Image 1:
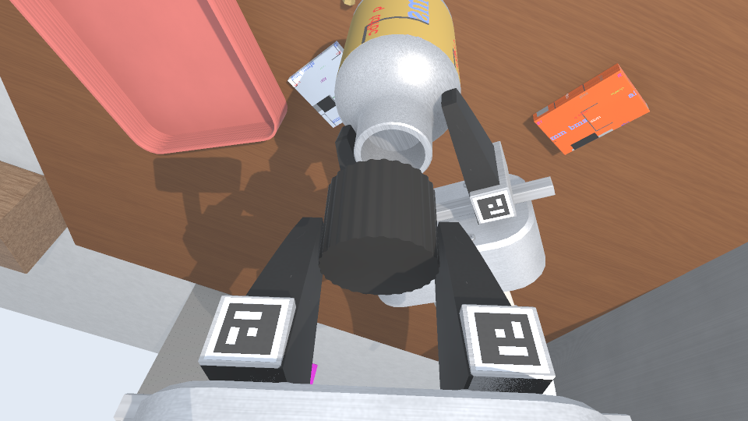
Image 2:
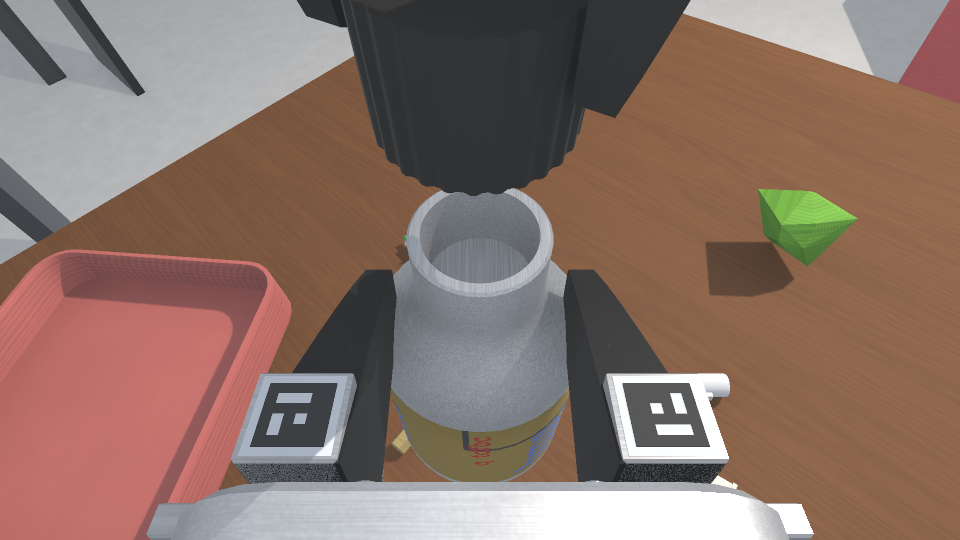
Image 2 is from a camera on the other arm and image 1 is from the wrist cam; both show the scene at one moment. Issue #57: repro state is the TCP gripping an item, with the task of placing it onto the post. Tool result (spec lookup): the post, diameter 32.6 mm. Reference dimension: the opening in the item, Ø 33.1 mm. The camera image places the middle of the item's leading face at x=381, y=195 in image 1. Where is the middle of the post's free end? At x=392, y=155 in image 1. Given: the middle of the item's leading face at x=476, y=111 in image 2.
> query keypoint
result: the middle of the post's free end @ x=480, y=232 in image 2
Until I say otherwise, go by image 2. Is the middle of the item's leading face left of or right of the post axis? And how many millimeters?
Left, 1 mm
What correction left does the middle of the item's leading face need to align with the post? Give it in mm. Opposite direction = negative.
-1
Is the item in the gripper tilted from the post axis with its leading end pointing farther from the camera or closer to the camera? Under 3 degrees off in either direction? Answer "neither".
Farther
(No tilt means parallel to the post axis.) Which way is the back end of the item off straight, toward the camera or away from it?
Toward the camera, by 6°.
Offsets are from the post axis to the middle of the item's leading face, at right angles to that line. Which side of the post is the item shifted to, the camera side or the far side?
The far side, 6 mm.
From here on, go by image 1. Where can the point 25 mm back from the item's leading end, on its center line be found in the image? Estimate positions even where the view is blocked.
x=379, y=256
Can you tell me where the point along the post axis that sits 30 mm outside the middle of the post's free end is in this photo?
x=388, y=209
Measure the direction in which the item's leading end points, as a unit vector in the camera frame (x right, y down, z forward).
[0.04, -0.80, 0.60]
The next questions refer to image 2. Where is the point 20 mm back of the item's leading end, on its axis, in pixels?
x=475, y=11
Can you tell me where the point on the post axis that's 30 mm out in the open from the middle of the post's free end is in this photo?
x=480, y=124
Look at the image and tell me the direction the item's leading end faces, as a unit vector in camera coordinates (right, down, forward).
[0.00, 0.49, 0.87]
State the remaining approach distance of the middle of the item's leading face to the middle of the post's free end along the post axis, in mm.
28 mm
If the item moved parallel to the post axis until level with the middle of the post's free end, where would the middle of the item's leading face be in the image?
x=477, y=212
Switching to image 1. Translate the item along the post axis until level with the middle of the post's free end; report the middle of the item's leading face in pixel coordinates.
x=385, y=145
